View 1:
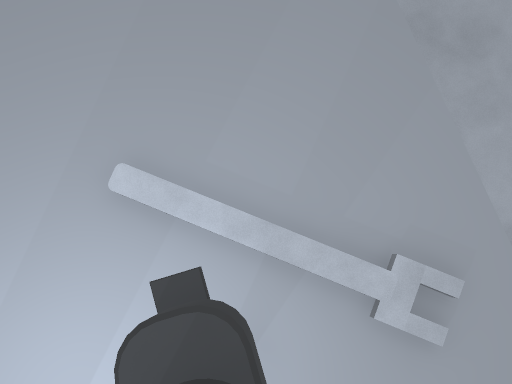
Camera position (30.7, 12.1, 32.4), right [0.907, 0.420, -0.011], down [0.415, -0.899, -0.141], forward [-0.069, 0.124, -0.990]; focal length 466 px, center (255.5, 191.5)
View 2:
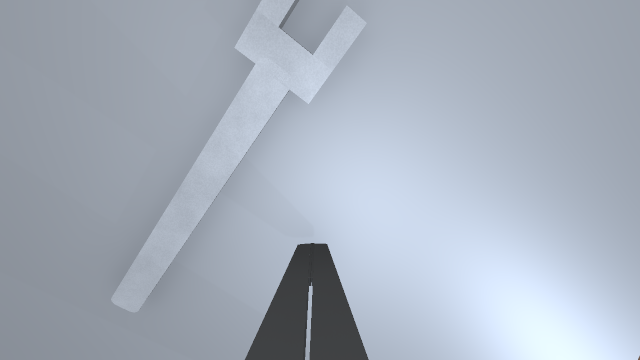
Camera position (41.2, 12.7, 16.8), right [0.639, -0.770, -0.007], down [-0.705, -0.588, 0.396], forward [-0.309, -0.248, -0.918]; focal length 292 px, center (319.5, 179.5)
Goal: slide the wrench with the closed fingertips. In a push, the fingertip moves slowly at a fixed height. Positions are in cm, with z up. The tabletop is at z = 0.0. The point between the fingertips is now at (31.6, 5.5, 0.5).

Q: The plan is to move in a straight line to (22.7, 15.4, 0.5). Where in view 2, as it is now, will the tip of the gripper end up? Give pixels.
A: (118, 253)

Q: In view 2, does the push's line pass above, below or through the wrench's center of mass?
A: Below it

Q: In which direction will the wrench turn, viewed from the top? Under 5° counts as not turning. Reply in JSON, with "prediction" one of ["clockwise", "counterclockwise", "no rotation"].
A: {"prediction": "clockwise"}

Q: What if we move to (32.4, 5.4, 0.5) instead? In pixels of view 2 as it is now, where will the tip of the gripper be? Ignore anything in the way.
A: (320, 240)

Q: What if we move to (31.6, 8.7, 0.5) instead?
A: (275, 221)
